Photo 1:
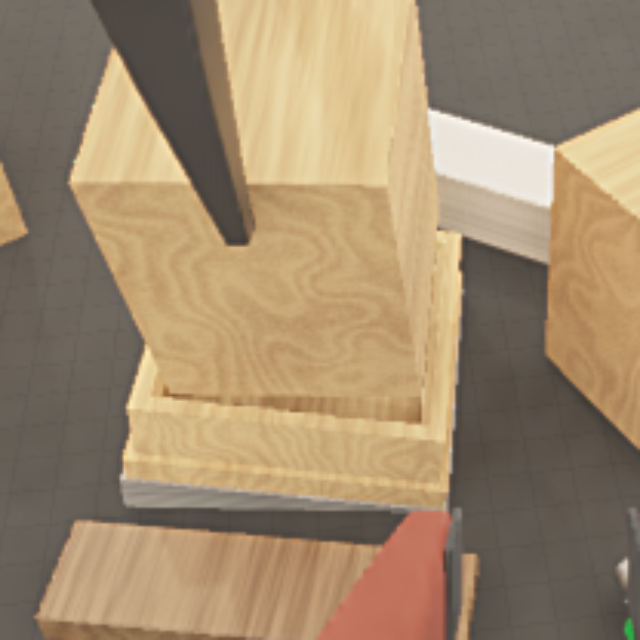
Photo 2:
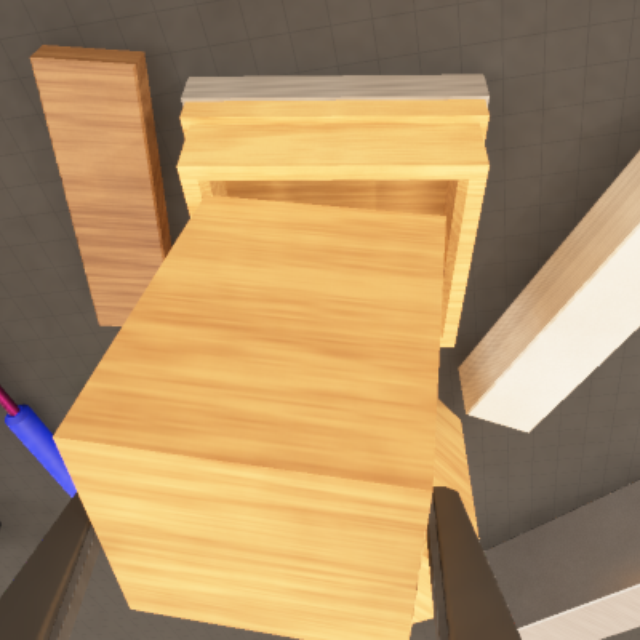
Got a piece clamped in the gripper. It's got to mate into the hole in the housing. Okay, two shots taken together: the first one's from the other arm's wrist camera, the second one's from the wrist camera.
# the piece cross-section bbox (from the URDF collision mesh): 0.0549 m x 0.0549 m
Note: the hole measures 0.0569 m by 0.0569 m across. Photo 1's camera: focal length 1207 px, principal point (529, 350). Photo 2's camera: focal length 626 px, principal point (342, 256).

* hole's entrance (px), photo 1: (310, 312)
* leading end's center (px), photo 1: (312, 295)
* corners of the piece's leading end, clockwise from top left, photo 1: (214, 205), (439, 207), (422, 398), (170, 394)
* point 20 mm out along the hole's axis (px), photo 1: (311, 251)
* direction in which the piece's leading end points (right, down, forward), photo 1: [0.02, 0.57, 0.82]
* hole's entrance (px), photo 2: (336, 270)
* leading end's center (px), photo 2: (324, 297)
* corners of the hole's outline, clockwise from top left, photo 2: (207, 186), (459, 185), (436, 335), (241, 334)
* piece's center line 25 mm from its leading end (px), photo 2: (304, 371)
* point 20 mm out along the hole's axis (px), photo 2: (334, 333)
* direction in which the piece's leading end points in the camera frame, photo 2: [0.16, -0.60, 0.79]
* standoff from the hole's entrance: 8.5 mm
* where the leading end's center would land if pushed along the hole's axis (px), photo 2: (326, 271)
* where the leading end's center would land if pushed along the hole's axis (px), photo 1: (311, 321)

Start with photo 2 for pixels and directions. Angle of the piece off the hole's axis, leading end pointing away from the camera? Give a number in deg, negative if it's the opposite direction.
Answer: 9

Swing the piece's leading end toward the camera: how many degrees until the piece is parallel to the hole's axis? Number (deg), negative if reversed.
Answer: 9

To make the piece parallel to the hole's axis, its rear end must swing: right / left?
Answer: right

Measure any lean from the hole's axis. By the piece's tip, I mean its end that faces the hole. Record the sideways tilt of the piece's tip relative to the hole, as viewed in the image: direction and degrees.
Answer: Right, 8°

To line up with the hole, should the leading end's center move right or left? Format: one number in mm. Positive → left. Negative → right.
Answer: -2.6

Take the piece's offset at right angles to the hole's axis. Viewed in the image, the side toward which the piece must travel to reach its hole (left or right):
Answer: Right
